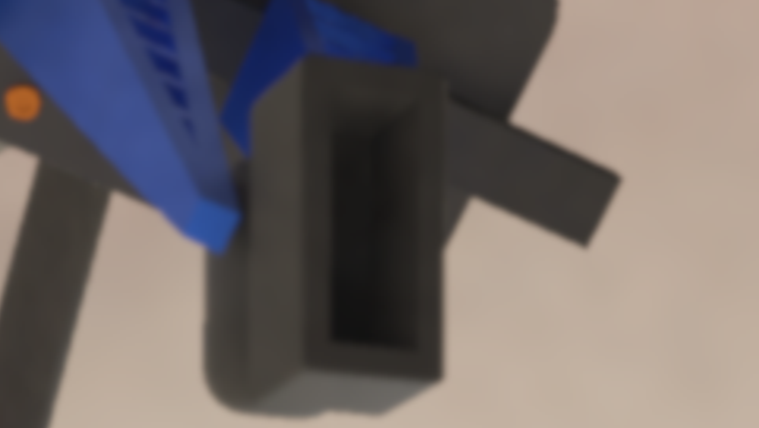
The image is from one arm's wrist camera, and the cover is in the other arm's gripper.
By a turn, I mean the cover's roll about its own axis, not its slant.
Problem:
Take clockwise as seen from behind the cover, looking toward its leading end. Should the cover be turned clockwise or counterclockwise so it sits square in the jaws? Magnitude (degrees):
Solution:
Counterclockwise, 17°
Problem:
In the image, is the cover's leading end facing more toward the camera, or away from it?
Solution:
Toward
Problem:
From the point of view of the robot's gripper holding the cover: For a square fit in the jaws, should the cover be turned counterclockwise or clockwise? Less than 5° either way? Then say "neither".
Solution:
Counterclockwise
